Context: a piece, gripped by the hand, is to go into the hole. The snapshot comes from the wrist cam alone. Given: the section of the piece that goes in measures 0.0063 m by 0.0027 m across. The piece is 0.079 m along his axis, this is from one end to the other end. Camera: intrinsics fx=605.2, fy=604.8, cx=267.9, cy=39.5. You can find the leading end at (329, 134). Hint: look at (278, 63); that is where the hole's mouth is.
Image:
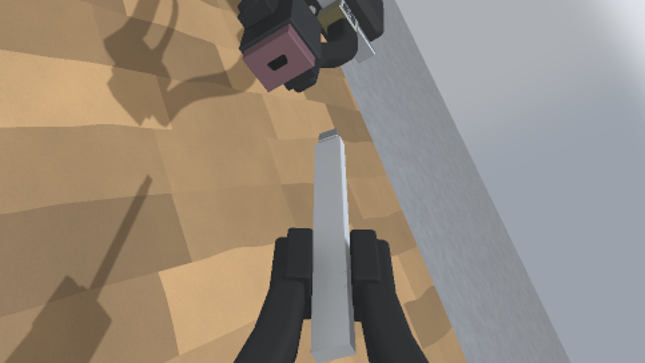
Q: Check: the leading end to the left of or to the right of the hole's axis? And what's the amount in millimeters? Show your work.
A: Leading end at (329, 134), hole at (278, 63)
Gap along the axis ≈ 15.9 mm
Pushed straight in, it lands at (329, 107)
Its miss has a component of 53.7 px to the right
Scale that way ≈ 2.96 px/mm
Offset = 53.7 / 2.96 = 18.1 mm
Answer: Right, 18.1 mm

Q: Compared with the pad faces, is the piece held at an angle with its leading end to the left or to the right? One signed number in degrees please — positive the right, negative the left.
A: -1

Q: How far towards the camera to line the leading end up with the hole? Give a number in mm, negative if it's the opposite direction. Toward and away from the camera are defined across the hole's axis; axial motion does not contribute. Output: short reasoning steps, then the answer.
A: Leading end at (329, 134), hole at (278, 63)
Gap along the axis ≈ 15.9 mm
Pushed straight in, it lands at (329, 107)
Its miss has a component of 40.9 px further from the camera
Scale that way ≈ 2.57 px/mm
Offset = 40.9 / 2.57 = 15.9 mm
Answer: 15.9

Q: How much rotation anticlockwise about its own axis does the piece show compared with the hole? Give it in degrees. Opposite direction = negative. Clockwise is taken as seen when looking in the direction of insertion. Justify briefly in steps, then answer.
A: Across its leading end, its midline runs from (320, 137) to (338, 131)
Matched to the hole, that would run from (321, 138) to (337, 129)
So it's rolled about 10° clockwise
Answer: -10

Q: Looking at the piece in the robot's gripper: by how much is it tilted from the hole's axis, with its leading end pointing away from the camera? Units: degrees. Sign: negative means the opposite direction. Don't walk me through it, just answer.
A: 0
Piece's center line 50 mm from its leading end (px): (331, 249)
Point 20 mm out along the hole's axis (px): (273, 93)
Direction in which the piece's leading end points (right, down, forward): [0.08, -0.43, 0.90]
